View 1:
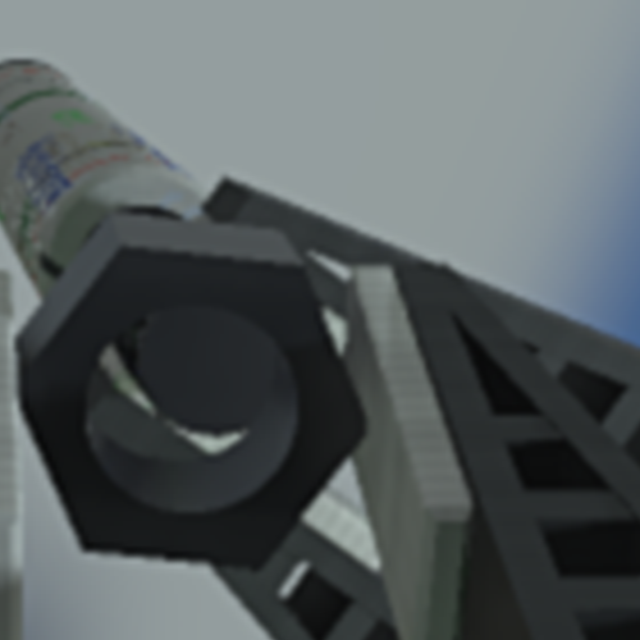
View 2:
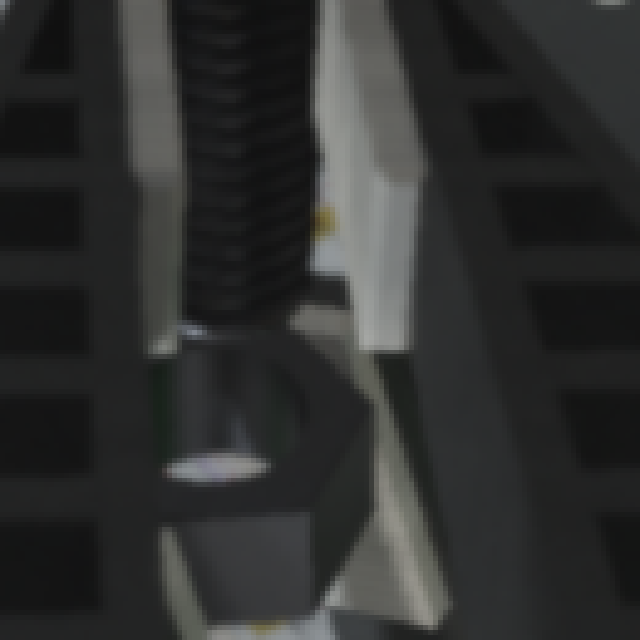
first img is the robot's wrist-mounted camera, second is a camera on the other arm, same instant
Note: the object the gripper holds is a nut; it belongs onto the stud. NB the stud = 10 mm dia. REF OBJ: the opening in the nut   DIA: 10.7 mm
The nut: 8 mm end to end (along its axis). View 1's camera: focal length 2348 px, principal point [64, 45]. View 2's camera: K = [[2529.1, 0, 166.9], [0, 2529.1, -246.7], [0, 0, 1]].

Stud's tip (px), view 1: [217, 359]
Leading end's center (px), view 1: [176, 364]
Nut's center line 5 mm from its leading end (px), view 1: [185, 390]
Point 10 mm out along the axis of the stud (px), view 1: [247, 395]
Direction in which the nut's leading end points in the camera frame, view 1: [-0.05, -0.13, 0.99]
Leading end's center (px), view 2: [213, 411]
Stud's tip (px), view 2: [220, 281]
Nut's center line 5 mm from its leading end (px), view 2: [217, 477]
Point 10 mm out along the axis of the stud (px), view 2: [211, 426]
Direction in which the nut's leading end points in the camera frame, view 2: [-0.05, -0.88, -0.47]
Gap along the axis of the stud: 13.7 mm
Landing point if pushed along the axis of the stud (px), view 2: [224, 218]
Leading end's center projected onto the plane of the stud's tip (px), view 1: [140, 317]

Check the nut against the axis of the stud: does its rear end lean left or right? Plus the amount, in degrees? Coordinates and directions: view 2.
Right, 4.8°

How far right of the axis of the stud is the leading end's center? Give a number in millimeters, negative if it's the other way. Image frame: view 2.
0.1

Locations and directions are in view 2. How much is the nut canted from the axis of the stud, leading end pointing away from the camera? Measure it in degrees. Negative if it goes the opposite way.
-1.2

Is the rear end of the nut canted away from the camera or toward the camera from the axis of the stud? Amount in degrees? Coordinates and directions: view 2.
Away, 1.2°

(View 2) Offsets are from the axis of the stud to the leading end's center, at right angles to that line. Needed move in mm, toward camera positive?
5.3 mm

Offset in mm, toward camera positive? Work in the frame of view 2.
-5.3 mm

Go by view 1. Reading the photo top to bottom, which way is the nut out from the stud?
Toward the top
